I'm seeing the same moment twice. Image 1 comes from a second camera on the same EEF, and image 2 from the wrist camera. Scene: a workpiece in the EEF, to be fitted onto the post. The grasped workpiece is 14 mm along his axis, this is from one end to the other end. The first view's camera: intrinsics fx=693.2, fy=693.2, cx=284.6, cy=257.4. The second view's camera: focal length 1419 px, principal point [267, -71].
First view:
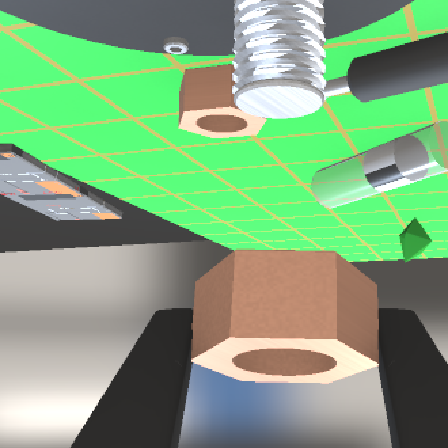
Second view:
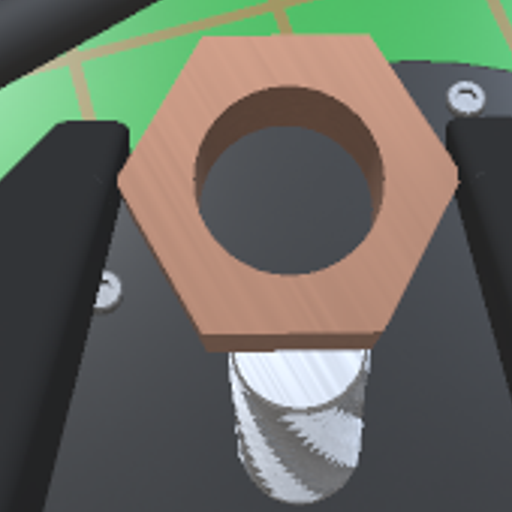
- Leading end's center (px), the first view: [286, 281]
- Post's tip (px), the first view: [279, 103]
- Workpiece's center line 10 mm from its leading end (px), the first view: [284, 340]
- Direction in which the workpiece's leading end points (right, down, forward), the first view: [0.02, -0.92, 0.40]
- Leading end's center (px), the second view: [286, 210]
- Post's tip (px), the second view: [299, 342]
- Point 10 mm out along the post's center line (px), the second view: [299, 306]
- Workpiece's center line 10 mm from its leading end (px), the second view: [288, 187]
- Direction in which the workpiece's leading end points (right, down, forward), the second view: [-0.01, 0.38, 0.92]
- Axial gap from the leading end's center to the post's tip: 30.0 mm
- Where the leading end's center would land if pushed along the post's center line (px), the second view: [287, 330]
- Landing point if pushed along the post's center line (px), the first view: [286, 106]

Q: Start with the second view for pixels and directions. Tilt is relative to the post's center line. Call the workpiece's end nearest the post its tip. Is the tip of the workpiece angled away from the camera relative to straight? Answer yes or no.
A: yes

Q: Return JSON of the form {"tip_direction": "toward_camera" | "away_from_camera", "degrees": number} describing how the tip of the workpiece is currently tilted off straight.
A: {"tip_direction": "away_from_camera", "degrees": 14}

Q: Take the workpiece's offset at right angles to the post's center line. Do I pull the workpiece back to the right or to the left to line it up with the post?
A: right

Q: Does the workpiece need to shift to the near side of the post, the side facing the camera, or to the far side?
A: near
